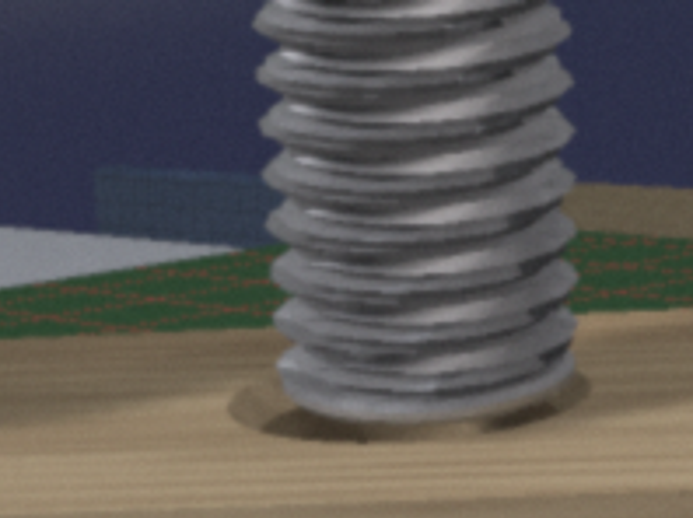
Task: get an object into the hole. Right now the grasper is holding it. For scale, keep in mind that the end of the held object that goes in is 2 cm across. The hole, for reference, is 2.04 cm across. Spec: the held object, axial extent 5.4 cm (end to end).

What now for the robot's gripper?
Tilt the object's rear end 4° away from the camera, pivoting on its tip. Move the object 1 mm left and 4 mm away from the camera. Then guide it straight in.
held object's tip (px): (428, 382)
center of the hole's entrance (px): (408, 395)
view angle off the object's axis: 73°
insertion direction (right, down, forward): [0.07, 0.93, 0.37]
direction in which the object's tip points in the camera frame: [0.08, 0.90, 0.43]
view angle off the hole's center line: 76°
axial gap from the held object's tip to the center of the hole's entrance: 2 mm
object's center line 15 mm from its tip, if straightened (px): (417, 152)
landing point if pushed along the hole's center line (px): (429, 410)
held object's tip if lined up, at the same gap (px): (406, 368)
